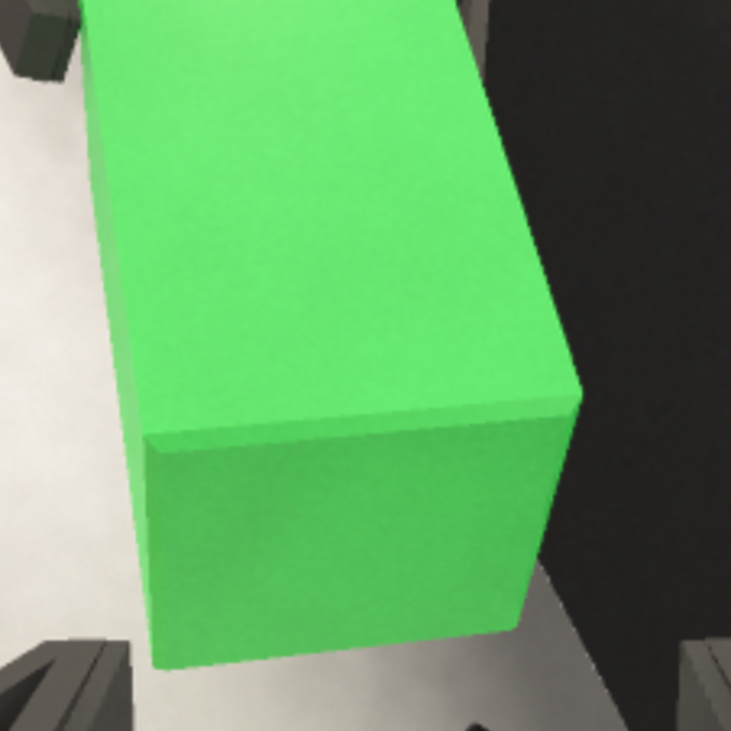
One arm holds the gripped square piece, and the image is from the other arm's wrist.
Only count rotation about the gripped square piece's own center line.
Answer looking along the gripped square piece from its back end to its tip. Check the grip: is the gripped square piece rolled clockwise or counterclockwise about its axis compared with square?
clockwise
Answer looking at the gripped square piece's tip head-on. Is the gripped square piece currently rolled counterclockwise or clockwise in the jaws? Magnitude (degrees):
counterclockwise, 17 degrees
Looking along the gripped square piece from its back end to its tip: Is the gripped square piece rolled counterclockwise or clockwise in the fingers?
clockwise
